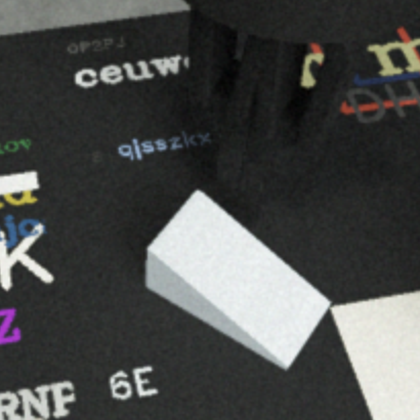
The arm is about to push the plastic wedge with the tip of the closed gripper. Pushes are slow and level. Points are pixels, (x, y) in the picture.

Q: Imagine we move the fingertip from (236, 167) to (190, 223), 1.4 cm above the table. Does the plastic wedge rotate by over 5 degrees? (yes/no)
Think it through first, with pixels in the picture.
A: In the picture, it goes mostly down.
The center of mass is at (221, 273). Projected to the push's height, it's at (222, 266).
The push's line passes left of the center of mass.
Pushing down, left of the center of mass, turns it counterclockwise.
Answer: yes
